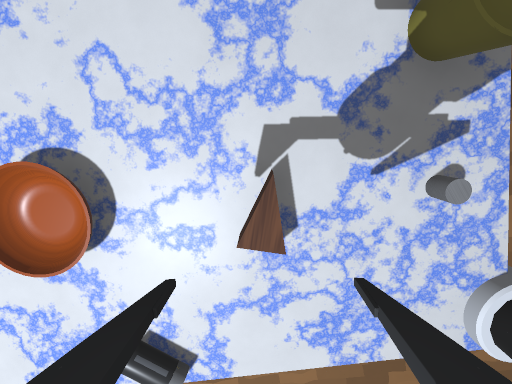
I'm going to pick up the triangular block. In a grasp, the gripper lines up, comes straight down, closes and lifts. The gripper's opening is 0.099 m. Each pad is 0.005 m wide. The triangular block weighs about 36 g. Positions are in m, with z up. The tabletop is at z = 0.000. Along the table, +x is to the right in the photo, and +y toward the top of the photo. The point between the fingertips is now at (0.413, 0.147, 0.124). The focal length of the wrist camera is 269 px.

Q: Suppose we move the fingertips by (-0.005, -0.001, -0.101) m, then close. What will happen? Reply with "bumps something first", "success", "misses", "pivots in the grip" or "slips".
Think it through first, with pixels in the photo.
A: Open fingertips: (204, 228) and (311, 226)
Their height above the table: 0.023 m
Way in: clear.
The fingers overlap it by 0.017 m from their tips.
Width at the pads: 0.035 m
Once gripped, the pads press on it about 20° from head-on.
Weight: about 36 g
Center of mass: (264, 219), 0.007 m horizontally from the middle of where it's gripped
The pads can hold that.
Answer: success
